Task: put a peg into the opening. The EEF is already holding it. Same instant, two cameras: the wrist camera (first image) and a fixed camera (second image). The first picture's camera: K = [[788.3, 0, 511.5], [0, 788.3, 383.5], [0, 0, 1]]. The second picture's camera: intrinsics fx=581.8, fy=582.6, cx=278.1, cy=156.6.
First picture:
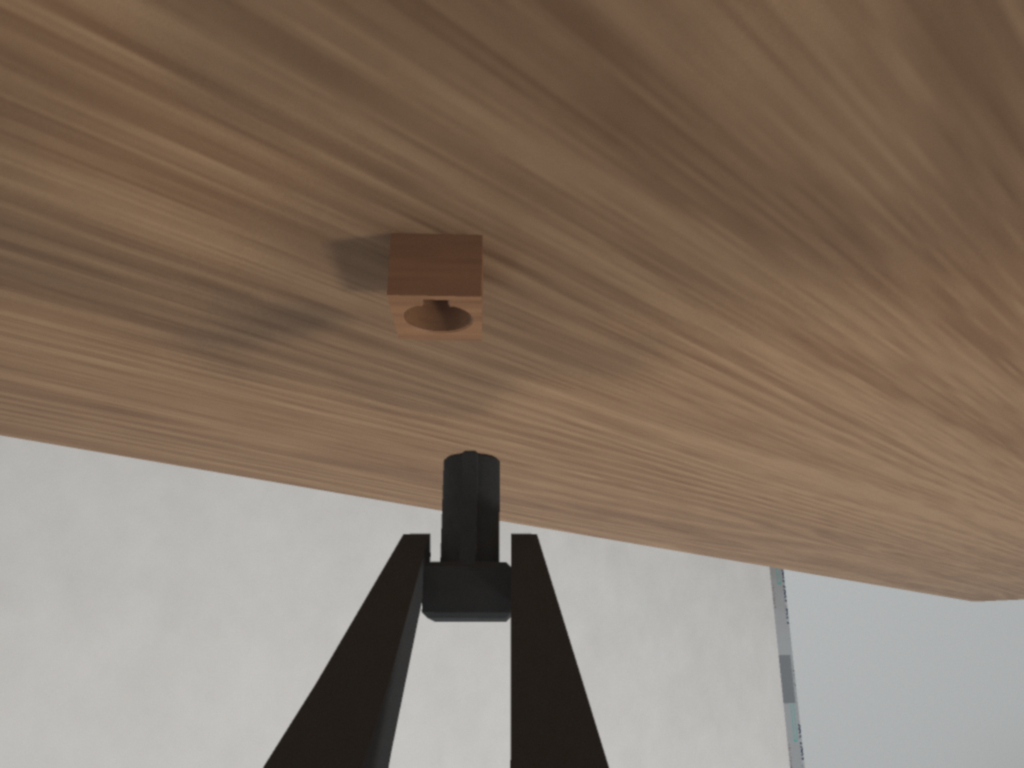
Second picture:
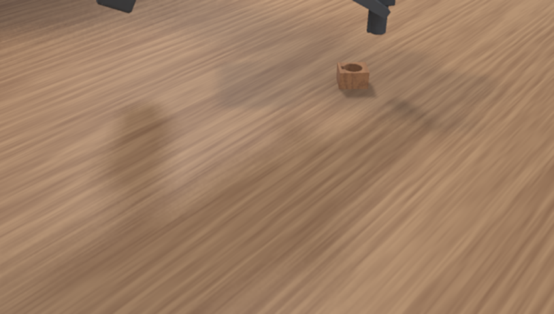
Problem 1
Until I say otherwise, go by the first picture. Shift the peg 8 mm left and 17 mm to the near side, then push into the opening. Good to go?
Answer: Yes. It's already straight, so go ahead.
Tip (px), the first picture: [471, 459]
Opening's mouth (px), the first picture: [437, 319]
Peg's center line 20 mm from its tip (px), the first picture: [469, 554]
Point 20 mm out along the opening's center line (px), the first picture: [433, 413]
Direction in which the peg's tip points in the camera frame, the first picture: [0.00, -0.94, 0.33]
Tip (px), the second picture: [377, 32]
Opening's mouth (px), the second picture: [353, 67]
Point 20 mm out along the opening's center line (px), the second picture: [355, 42]
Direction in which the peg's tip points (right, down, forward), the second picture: [0.00, 0.82, 0.57]
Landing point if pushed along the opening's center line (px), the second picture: [374, 62]
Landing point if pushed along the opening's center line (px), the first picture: [474, 351]
